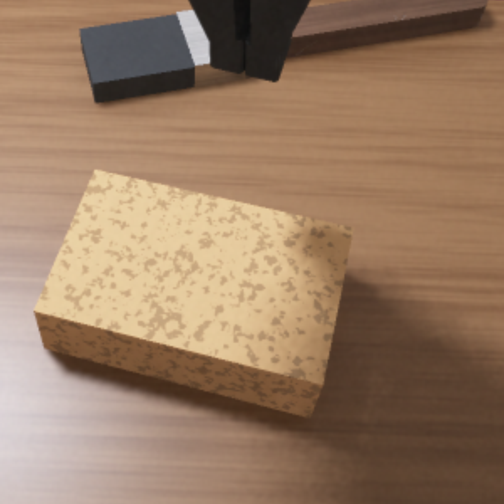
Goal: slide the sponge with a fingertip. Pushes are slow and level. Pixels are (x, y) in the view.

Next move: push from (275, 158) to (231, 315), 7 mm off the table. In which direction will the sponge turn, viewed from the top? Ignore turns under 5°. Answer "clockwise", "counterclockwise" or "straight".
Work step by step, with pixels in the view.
In the view, it goes mostly down.
The center of mass is at (197, 288). Projected to the push's height, it's at (197, 298).
The push's line passes right of the center of mass.
Pushing down, right of the center of mass, turns it clockwise.
Answer: clockwise
